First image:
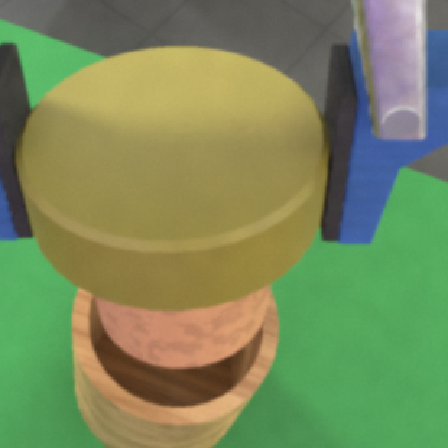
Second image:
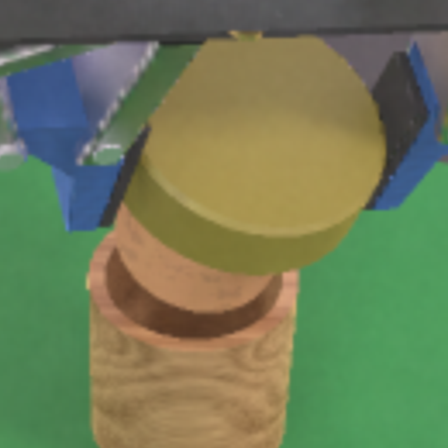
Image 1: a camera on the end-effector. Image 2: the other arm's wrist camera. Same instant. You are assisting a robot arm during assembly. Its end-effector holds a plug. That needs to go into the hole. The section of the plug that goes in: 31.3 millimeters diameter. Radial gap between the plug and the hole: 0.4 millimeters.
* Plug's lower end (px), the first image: (183, 295)
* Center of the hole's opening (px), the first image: (177, 319)
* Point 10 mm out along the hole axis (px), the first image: (183, 299)
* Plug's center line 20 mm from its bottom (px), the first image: (178, 214)
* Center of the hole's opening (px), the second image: (193, 275)
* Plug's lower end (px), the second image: (196, 240)
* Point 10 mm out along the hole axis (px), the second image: (195, 234)
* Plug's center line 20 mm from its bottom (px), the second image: (227, 175)
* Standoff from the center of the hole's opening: 10 mm
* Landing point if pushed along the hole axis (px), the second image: (194, 279)
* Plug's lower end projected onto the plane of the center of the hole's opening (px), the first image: (177, 314)
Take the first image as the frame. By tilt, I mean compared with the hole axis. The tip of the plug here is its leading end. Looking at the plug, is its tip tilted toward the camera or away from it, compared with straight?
toward
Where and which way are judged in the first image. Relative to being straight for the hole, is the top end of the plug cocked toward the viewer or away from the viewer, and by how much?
Away from the viewer, 15°
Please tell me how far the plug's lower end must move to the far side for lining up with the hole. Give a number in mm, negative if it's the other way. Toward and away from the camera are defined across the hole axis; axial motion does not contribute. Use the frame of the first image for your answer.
-1
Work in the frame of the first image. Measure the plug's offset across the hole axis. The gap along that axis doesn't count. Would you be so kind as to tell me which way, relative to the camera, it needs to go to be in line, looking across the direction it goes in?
Toward the camera
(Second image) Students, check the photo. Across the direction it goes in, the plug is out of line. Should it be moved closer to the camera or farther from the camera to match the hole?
Farther
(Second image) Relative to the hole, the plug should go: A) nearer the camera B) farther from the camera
B
